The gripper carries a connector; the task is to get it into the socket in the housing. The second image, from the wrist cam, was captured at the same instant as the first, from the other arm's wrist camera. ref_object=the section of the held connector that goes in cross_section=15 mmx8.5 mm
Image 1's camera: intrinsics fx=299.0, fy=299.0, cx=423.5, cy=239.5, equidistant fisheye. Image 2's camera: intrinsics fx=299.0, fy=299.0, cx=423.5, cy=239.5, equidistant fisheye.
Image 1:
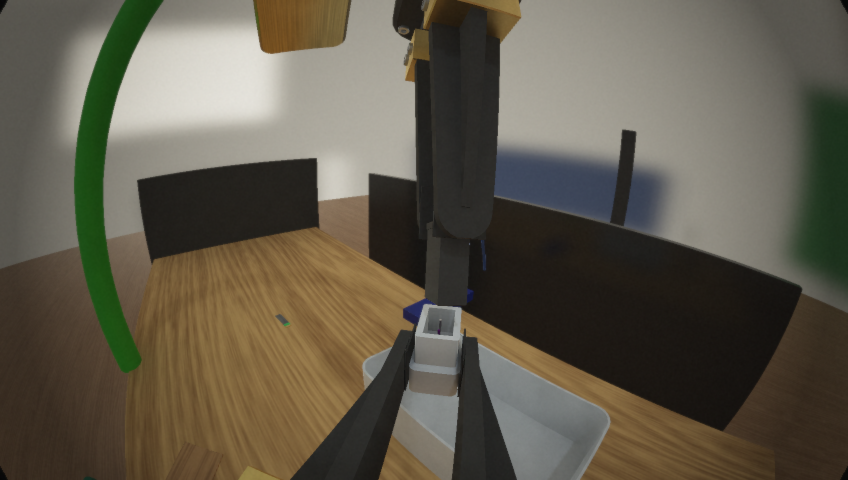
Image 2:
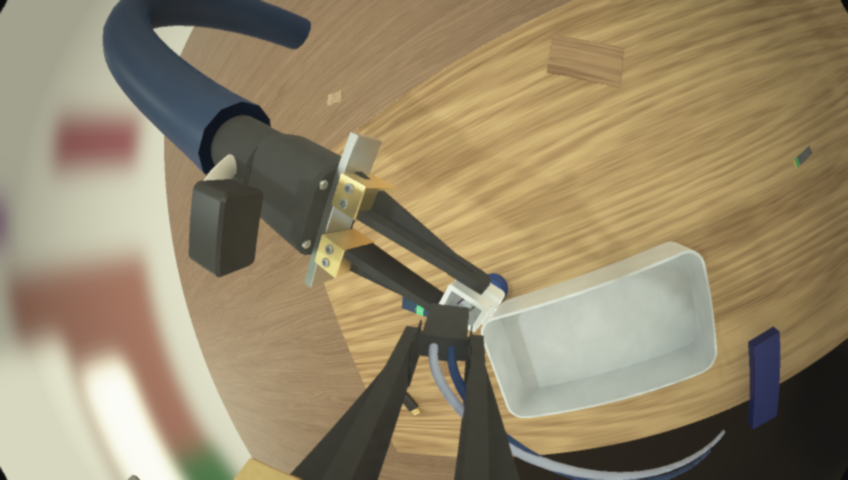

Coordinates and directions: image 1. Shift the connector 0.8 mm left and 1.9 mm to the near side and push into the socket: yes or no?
No. That move goes the wrong way. Tilt the connector's back end 20.1° to the near side, pivoting on its tip. Turn it 20.5° clockwise, as seen from its back end. Move the connector 0.8 mm left and 1.9 mm to the far side. Then slide it straight in.

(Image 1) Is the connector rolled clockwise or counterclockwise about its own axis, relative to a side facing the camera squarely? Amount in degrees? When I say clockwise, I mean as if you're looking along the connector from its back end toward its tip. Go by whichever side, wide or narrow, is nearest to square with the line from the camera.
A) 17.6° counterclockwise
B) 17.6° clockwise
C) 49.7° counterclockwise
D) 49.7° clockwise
A
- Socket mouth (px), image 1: (440, 320)
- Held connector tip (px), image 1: (444, 301)
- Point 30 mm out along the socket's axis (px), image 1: (446, 229)
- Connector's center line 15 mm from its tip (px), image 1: (446, 251)
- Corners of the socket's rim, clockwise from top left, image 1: (429, 307), (455, 310), (452, 336), (422, 332)
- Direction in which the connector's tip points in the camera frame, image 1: [-0.05, 1.00, -0.05]
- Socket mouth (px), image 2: (461, 308)
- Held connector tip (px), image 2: (449, 314)
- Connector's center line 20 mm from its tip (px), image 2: (444, 341)
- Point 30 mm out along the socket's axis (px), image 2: (428, 337)
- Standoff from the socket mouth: 8.1 mm
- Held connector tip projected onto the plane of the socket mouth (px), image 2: (457, 307)
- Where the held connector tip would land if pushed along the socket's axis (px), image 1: (442, 324)
